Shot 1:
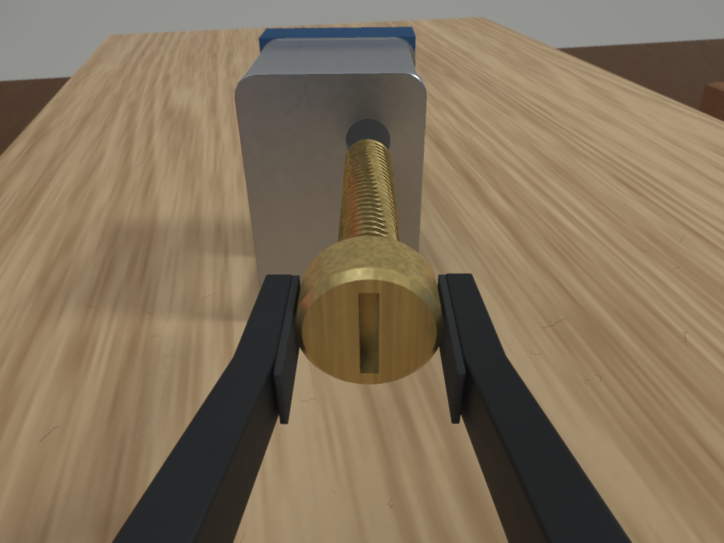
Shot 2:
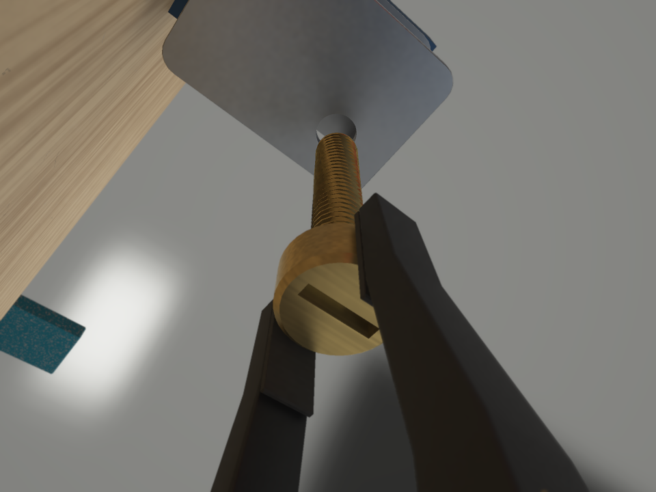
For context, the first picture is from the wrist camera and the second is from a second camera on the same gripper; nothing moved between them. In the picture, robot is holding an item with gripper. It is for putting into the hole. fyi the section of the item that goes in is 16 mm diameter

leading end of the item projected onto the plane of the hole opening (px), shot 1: [368, 141]
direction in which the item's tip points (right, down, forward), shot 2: [0.01, -0.54, 0.84]
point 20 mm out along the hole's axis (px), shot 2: [336, 153]
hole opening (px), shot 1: [368, 141]
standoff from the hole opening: 1.87 cm
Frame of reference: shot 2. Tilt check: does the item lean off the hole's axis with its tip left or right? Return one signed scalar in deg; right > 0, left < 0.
0
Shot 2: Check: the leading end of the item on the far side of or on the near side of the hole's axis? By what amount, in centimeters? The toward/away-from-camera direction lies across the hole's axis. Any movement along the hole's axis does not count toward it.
0.00 cm
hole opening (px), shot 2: [336, 133]
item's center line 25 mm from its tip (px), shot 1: [368, 192]
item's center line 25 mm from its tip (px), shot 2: [337, 180]
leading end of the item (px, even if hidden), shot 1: [368, 160]
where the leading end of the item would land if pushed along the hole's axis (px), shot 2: [336, 133]
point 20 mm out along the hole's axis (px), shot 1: [368, 162]
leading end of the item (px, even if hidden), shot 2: [336, 151]
